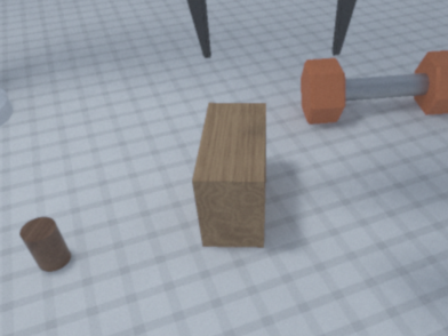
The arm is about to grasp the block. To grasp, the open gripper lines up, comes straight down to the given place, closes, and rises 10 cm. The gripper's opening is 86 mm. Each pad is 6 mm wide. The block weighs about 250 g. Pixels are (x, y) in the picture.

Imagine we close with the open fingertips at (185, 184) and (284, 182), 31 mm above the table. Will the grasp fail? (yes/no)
no
